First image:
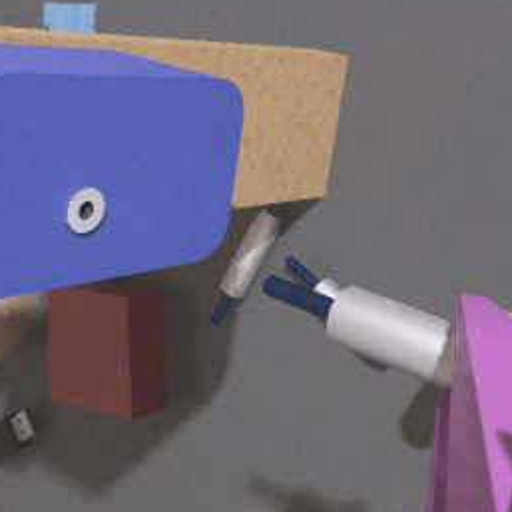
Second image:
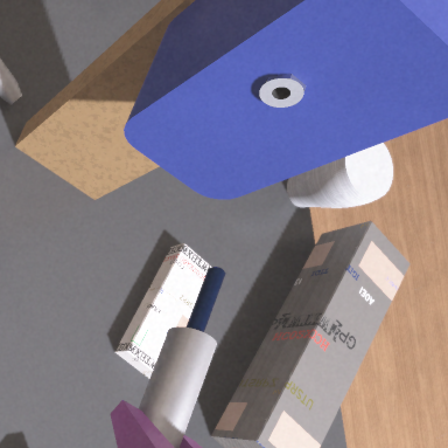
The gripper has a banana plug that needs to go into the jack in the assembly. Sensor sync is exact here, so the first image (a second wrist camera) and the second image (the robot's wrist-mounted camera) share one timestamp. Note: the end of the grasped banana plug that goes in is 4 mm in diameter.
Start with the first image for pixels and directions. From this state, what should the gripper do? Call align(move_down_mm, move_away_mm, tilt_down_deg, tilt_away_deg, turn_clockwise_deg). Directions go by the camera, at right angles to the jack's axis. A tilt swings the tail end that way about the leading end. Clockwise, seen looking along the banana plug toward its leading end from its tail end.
align(-0.3, 0.7, 0, 0, 0)
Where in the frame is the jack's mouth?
[86, 210]
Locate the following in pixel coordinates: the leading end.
[267, 284]
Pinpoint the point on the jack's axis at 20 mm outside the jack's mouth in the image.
[151, 236]
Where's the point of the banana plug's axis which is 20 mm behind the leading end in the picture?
[354, 318]
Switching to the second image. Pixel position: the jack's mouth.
[281, 93]
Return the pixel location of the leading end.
[217, 269]
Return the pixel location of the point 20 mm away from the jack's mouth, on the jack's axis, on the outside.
[256, 158]
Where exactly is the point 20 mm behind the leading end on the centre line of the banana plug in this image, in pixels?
[189, 345]
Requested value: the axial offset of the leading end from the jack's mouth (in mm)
52
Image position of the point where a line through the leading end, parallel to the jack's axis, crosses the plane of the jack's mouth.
[283, 91]
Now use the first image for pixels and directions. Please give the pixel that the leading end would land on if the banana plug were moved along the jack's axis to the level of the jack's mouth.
[83, 211]
